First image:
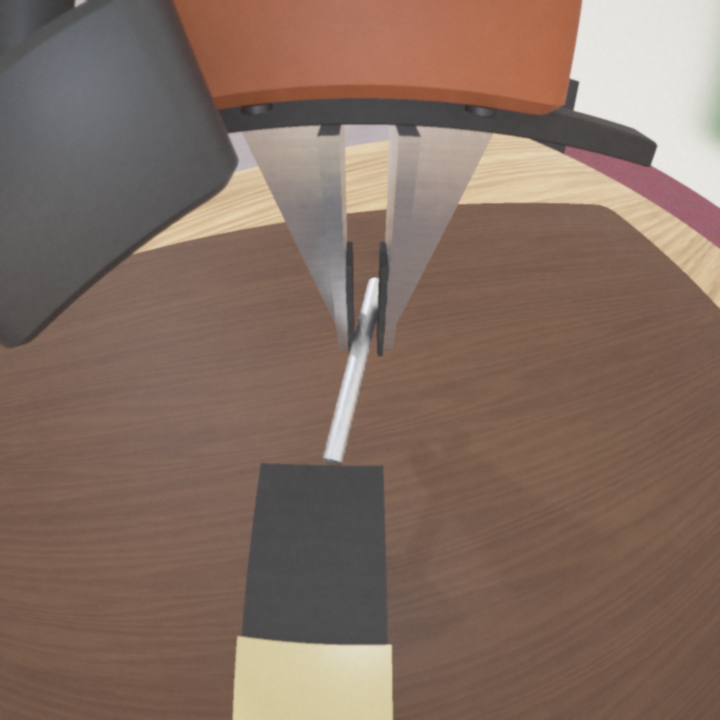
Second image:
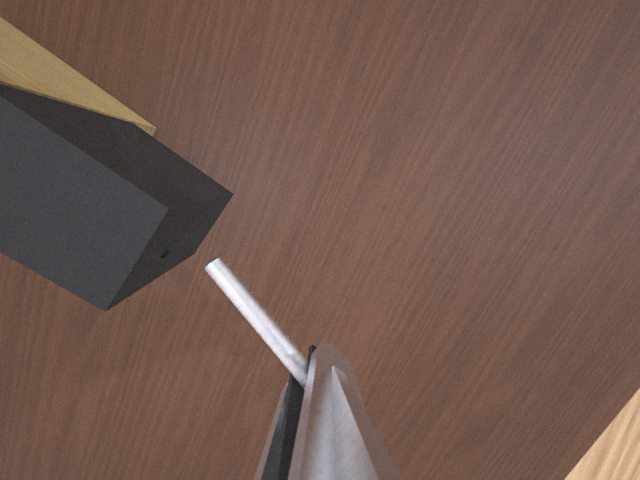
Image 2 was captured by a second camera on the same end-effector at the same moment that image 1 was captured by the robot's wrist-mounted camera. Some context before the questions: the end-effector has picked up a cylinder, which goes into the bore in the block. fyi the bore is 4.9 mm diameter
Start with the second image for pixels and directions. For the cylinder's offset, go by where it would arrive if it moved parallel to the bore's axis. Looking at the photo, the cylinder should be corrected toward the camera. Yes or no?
Yes
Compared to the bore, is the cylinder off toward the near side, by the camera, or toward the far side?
Toward the far side, 3.7 mm.
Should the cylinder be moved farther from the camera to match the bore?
No
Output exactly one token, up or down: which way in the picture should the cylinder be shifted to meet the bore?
down
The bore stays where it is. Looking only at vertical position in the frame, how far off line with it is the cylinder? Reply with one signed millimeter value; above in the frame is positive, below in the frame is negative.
+2.4 mm
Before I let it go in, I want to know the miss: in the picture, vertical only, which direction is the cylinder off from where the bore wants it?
Up
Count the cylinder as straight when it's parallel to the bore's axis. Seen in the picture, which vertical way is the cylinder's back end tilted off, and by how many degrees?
Down, 16°
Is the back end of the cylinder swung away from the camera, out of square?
No
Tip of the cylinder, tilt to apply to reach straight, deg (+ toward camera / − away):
5°
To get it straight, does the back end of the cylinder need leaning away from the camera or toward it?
Away from the camera
